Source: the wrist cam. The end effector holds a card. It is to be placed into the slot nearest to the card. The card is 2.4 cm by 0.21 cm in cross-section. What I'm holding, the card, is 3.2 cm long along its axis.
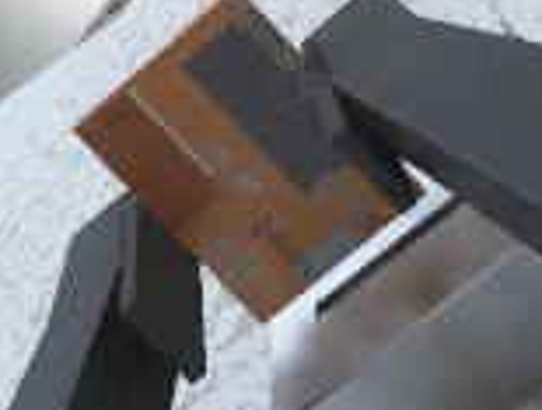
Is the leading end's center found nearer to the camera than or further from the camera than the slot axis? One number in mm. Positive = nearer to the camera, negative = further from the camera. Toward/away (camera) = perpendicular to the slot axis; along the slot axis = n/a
-3.8
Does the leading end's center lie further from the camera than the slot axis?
Yes
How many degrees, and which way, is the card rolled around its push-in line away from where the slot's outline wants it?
8° counterclockwise.
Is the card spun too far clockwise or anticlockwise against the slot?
anticlockwise
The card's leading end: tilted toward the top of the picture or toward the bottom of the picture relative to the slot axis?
Down
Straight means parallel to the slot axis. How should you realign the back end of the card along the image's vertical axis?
Tilt it down
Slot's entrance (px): [397, 246]
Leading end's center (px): [343, 256]
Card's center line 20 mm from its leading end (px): [225, 133]
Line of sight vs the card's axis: 65 deg
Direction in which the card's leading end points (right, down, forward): [0.67, 0.72, 0.18]
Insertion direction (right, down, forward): [0.71, 0.68, 0.17]
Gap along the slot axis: 2.2 mm
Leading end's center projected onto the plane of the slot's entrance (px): [356, 269]
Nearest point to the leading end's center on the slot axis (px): [384, 233]
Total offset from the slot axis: 6.2 mm
